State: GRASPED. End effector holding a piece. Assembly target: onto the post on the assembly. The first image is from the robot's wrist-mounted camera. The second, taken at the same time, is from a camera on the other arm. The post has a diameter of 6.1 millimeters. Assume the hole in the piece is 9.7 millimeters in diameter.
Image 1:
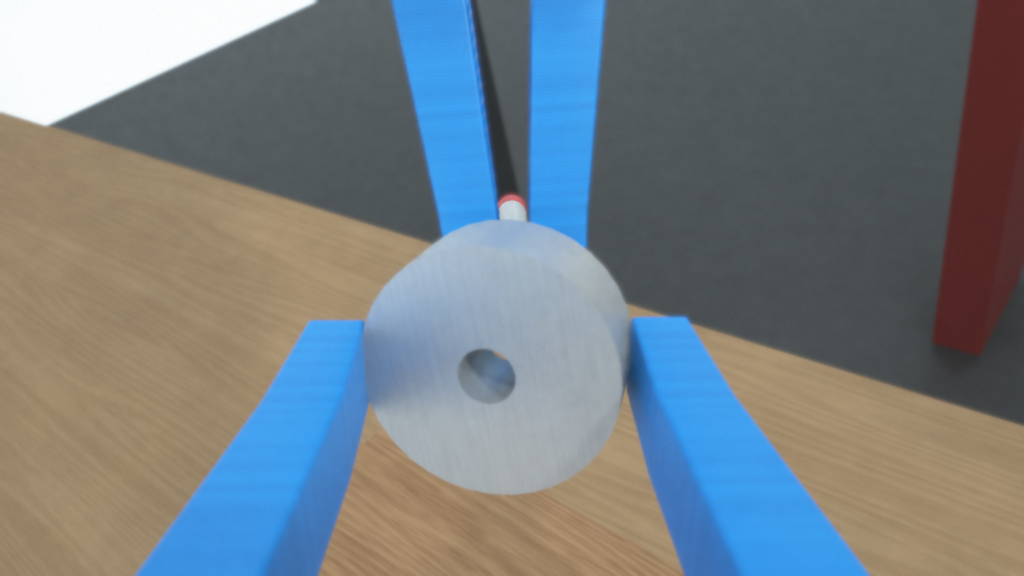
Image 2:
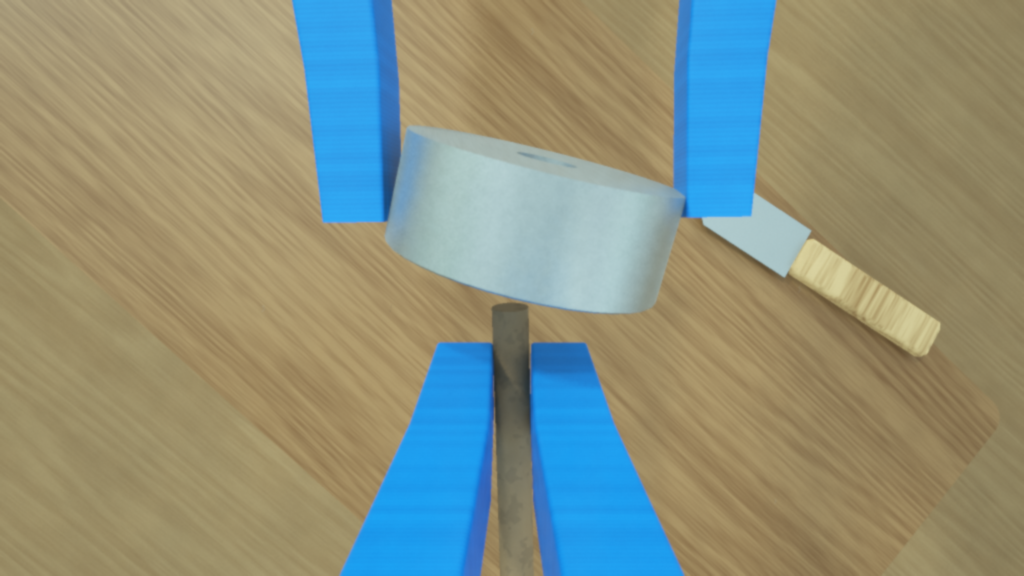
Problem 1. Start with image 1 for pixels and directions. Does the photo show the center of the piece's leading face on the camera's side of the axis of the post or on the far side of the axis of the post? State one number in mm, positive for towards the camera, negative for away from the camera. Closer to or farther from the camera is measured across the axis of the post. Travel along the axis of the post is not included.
4.5
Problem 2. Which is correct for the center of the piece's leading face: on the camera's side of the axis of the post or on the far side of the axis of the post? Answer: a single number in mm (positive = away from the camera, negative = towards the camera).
-4.5
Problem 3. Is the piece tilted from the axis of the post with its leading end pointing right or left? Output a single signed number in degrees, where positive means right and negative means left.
15
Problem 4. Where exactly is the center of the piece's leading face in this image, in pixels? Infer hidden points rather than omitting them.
[511, 336]
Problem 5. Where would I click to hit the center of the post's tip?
[522, 342]
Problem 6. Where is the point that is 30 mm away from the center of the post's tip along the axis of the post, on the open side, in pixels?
[528, 415]
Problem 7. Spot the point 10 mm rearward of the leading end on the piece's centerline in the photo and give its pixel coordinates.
[497, 358]
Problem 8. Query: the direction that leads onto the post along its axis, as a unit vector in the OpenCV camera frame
[-0.02, -0.32, 0.95]
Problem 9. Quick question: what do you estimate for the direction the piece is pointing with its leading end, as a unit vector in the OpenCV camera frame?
[0.24, -0.32, 0.92]
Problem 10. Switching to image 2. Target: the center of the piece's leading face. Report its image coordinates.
[520, 266]
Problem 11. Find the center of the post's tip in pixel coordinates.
[510, 307]
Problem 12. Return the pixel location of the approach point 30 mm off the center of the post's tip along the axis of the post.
[505, 122]
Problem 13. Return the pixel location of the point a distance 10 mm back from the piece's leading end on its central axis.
[536, 204]
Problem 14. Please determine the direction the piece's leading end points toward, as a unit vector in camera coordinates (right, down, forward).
[-0.23, 0.94, 0.24]
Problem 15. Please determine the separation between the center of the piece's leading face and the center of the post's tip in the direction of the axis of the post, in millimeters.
7.9
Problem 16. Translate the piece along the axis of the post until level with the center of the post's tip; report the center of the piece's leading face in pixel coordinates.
[521, 314]
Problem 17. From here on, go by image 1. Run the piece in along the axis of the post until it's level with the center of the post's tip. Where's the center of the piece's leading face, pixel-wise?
[511, 321]
